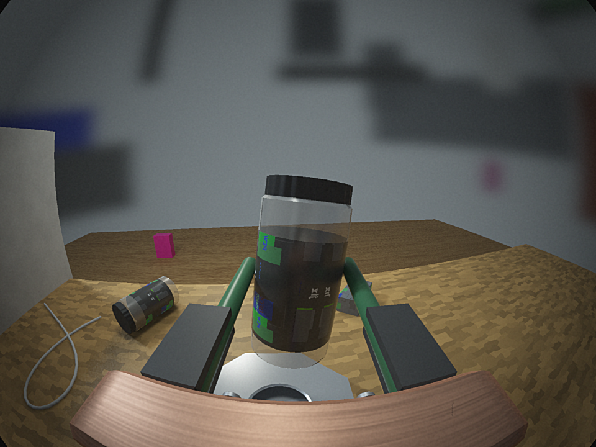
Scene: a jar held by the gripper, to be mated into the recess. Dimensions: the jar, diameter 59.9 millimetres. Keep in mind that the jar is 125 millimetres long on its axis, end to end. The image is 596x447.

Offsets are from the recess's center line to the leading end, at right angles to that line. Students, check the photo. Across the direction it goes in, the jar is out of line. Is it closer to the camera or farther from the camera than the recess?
Farther
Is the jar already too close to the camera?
No
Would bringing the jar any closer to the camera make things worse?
No
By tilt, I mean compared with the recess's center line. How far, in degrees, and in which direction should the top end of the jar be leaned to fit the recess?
8° to the left
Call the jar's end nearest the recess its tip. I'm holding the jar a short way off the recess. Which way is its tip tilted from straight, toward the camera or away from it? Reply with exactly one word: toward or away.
toward
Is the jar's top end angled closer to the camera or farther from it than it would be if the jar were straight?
It's angled farther from the camera.
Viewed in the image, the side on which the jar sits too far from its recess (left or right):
Right
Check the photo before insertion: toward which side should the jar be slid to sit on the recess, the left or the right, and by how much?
The left, 13.0 mm
